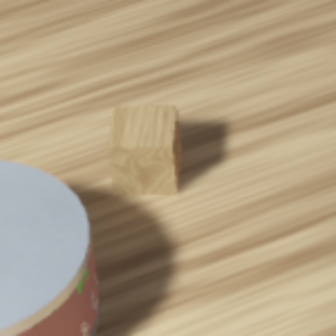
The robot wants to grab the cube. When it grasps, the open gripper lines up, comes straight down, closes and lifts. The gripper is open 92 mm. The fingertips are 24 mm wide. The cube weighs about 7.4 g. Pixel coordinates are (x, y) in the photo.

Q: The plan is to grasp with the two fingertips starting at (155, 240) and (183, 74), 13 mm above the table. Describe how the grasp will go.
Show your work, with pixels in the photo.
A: Way in: clear.
The fingers overlap it by 10 mm from their tips.
Width at the pads: 22 mm
Once gripped, the pads press on it head-on.
Weight: about 7.4 g
Center of mass: (145, 150), 7 mm horizontally from the middle of where it's gripped
The pads can hold that.
Answer: It's held firmly, and lifts cleanly.
